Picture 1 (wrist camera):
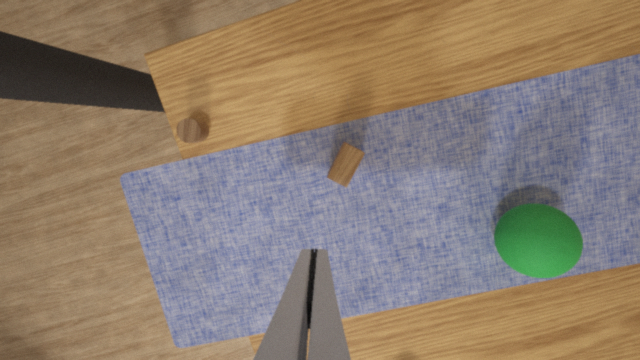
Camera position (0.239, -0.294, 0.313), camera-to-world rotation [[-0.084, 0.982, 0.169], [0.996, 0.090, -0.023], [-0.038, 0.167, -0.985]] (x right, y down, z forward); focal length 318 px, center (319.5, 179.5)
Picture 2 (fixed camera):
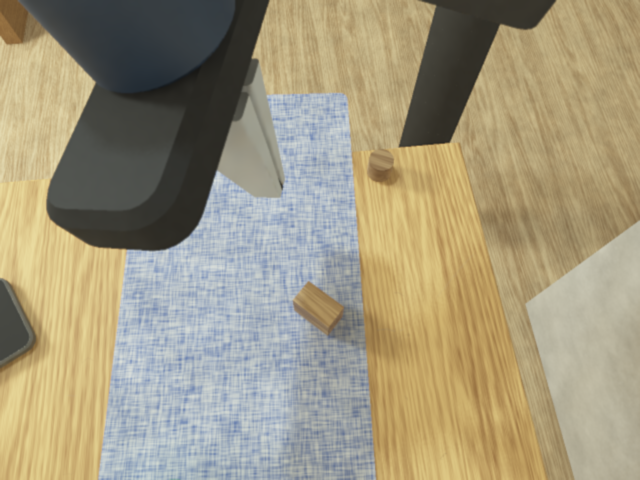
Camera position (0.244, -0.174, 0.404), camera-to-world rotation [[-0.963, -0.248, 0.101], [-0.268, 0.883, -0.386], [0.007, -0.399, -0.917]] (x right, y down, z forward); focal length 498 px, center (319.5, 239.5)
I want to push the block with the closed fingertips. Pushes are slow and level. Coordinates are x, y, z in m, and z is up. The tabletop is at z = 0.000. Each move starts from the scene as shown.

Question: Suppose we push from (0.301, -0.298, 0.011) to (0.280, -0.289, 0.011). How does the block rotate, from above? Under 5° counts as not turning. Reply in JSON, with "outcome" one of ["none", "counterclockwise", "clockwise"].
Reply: {"outcome": "clockwise"}

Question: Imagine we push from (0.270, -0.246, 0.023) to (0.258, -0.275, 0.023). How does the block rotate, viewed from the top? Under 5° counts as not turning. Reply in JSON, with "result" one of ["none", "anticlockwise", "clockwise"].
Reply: {"result": "anticlockwise"}
